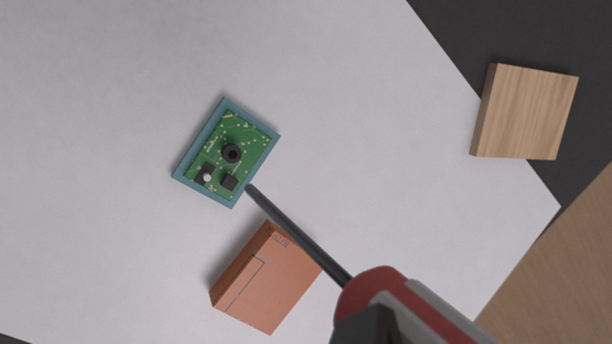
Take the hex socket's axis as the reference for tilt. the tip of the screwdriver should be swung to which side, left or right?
right
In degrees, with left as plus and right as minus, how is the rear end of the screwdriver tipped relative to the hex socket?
-9.5°
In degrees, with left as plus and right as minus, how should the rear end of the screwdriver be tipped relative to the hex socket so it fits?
+9.5°
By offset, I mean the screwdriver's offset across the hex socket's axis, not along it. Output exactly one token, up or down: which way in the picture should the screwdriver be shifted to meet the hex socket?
up
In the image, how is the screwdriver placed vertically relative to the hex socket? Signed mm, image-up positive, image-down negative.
-3 mm
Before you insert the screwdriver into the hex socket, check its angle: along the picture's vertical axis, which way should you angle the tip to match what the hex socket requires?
Down
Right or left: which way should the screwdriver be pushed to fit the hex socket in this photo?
It should be pushed to the right.
